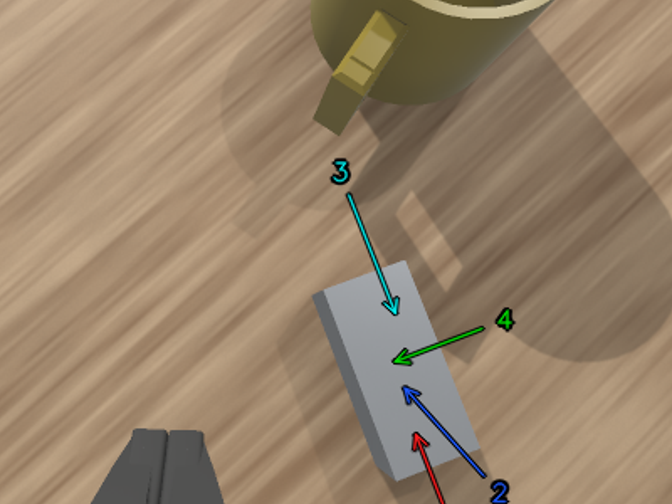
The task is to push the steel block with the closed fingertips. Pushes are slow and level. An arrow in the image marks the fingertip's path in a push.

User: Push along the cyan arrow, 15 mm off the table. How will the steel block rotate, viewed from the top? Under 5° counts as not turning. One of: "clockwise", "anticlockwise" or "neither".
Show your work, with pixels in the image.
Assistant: The push goes from [348, 194] to [395, 313].
In the image, it goes mostly down.
The center of mass is at [389, 366].
The push's line passes right of the center of mass.
Pushing down, right of the center of mass, turns it clockwise.
Answer: clockwise
